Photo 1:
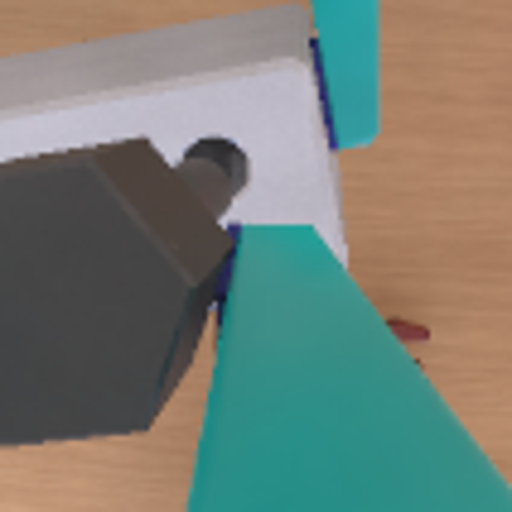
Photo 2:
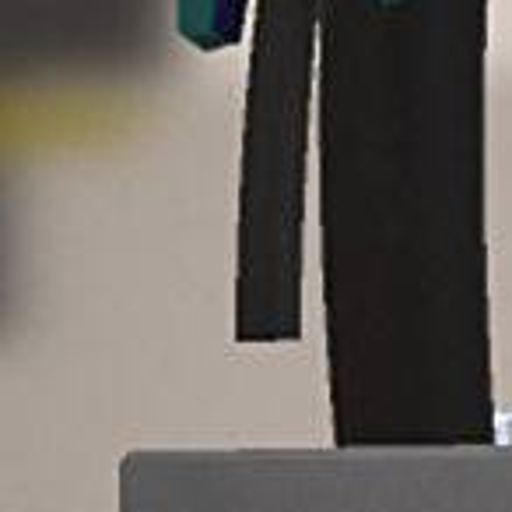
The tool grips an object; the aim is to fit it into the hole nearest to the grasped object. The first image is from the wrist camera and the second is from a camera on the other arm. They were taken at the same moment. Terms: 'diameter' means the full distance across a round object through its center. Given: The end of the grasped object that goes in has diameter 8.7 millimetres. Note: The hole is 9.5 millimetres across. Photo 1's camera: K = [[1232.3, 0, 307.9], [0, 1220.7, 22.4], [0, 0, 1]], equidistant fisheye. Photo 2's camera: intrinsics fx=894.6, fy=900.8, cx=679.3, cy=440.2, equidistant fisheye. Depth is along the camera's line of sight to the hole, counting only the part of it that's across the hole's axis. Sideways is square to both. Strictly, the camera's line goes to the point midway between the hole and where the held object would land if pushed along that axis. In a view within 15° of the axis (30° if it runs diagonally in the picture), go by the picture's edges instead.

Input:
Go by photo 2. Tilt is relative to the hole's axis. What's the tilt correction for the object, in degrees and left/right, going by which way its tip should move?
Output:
3.0° left

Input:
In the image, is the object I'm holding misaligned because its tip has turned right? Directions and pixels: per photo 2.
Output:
Yes

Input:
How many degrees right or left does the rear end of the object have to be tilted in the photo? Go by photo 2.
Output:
3.0° right.

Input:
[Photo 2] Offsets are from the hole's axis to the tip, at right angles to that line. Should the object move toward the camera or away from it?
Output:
away

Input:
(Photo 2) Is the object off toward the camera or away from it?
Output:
toward

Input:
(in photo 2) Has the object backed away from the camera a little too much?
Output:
No

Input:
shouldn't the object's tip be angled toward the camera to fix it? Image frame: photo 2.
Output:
yes

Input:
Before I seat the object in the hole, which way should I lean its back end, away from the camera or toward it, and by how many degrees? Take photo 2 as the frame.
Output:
Away from the camera, by 11.5 degrees.
